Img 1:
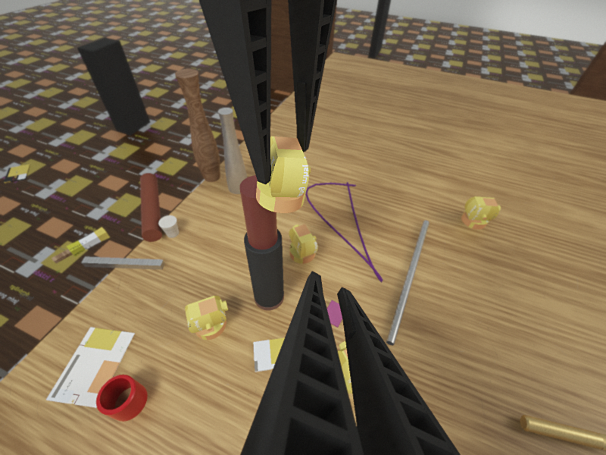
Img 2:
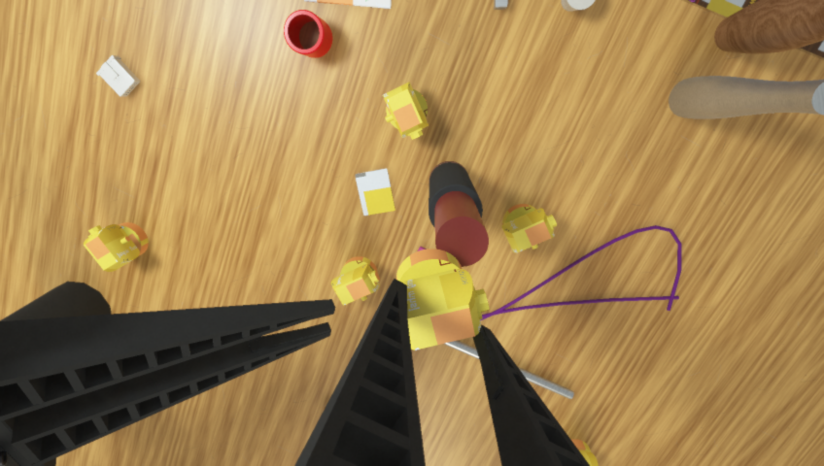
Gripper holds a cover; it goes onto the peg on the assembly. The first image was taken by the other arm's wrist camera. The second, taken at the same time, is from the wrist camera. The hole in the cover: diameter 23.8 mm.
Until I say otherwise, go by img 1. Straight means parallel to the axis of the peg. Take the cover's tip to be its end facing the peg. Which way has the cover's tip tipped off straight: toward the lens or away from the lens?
Toward the lens, by 6.1°.
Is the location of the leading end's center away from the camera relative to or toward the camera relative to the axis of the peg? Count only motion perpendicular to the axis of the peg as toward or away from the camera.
Toward
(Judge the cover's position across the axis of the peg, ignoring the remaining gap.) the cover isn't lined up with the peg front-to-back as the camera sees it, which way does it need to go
back, away from the camera
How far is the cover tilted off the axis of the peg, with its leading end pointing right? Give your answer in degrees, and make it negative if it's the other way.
-9.2
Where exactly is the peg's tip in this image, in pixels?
[257, 186]
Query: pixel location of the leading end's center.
[280, 198]
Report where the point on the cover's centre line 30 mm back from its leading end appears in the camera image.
[287, 152]
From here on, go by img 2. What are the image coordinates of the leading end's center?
[429, 278]
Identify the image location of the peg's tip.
[461, 242]
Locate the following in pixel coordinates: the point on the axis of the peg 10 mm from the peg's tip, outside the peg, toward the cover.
[463, 250]
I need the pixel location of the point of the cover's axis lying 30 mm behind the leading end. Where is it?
[439, 322]
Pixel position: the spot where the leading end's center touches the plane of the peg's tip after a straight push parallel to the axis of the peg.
[429, 275]
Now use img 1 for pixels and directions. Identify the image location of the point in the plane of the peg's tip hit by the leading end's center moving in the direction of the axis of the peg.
[280, 201]
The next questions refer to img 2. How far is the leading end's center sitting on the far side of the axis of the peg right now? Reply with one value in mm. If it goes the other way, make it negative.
14
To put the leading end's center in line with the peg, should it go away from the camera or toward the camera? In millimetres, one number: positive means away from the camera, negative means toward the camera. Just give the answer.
-14
